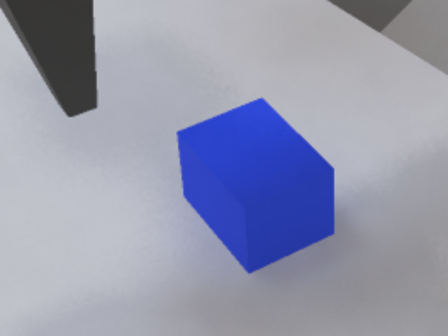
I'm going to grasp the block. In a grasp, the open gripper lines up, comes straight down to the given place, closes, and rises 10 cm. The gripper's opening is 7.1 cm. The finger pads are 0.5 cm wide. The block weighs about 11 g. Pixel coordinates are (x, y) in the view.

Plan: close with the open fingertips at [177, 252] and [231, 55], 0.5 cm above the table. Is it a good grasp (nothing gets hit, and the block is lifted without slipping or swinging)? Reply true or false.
false
